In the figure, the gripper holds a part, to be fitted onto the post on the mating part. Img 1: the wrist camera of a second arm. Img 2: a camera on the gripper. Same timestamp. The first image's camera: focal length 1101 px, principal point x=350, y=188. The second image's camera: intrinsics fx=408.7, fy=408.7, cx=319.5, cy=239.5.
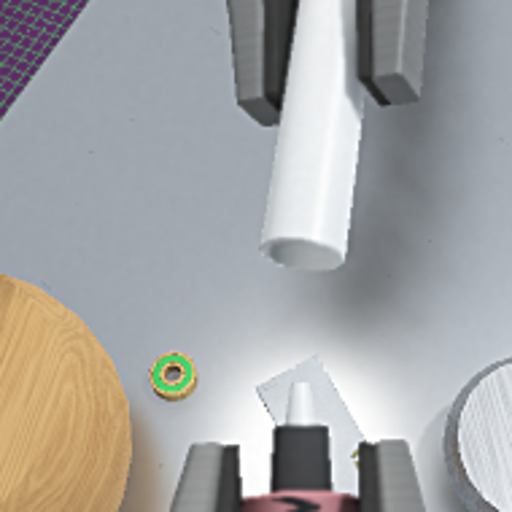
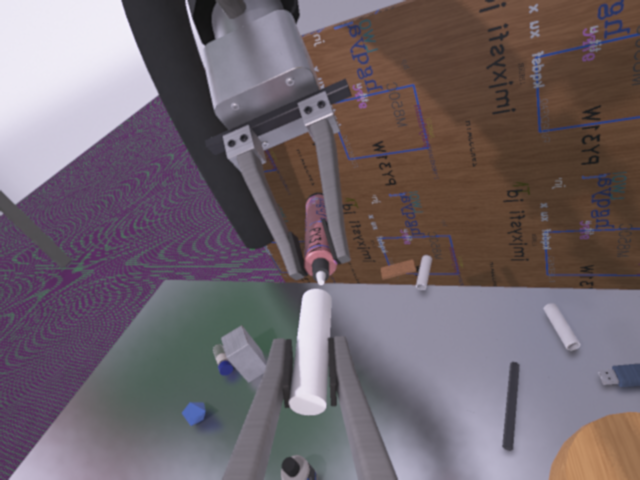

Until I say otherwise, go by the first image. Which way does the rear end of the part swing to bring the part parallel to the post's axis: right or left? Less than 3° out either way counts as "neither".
left

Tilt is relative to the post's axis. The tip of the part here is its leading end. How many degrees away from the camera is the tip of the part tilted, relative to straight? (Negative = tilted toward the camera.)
-6°

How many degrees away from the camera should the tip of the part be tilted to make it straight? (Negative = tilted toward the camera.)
6°

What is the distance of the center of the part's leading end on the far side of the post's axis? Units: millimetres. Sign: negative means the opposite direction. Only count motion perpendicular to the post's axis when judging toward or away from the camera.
-4.3

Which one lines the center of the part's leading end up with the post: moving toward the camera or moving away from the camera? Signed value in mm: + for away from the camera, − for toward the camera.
4.3

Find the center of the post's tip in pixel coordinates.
x=300, y=383

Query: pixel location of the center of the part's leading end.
x=302, y=256

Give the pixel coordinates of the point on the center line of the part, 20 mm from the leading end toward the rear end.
x=318, y=140

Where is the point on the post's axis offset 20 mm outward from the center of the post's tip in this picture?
x=299, y=254

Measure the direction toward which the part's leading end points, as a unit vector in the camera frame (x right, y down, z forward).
[-0.11, 0.89, -0.44]

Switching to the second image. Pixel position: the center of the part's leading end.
x=317, y=299

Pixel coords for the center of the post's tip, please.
x=321, y=282

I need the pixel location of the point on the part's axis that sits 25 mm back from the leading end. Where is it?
x=313, y=344

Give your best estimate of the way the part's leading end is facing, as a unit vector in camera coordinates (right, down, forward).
[0.06, -0.60, 0.80]

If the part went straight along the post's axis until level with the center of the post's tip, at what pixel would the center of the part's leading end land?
x=316, y=276

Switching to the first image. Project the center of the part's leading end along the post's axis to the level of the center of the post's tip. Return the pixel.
x=302, y=378

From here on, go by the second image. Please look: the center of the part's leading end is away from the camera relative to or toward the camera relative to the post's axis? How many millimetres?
3.8 mm toward
